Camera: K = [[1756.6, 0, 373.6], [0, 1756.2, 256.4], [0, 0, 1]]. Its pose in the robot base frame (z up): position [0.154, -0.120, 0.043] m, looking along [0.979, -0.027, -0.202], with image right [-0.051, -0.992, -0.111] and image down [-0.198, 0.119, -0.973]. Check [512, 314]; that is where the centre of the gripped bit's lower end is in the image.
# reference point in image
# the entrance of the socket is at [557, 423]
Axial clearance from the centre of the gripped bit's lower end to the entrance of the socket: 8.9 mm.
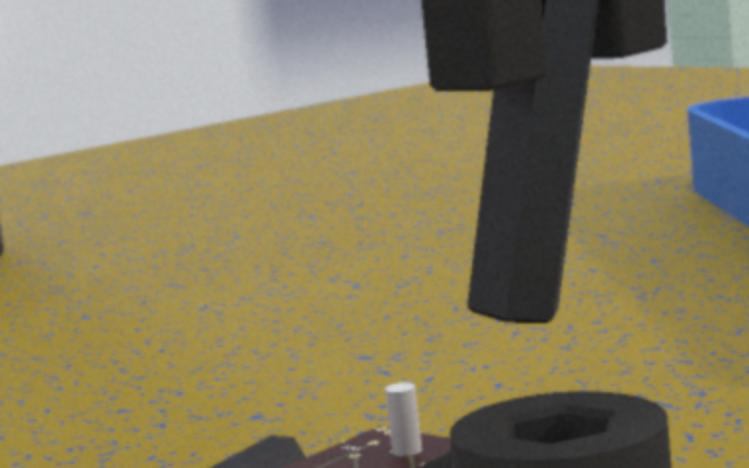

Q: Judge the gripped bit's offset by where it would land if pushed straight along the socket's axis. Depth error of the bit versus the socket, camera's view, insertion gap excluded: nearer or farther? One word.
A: farther

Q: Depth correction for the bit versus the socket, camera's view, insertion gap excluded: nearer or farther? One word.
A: nearer

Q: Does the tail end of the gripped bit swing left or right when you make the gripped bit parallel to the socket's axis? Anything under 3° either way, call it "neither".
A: left

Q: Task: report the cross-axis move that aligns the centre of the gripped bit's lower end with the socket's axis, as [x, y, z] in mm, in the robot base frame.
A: [-6.8, -2.4, 0.0]

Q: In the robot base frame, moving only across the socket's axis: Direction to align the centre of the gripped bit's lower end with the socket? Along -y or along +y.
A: -y

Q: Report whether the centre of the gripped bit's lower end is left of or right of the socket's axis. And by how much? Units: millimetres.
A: left, 3.2 mm
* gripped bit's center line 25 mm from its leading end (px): [546, 44]
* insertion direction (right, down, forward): [0.11, 0.97, 0.20]
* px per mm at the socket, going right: 11.2
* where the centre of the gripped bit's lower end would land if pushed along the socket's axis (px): [521, 405]
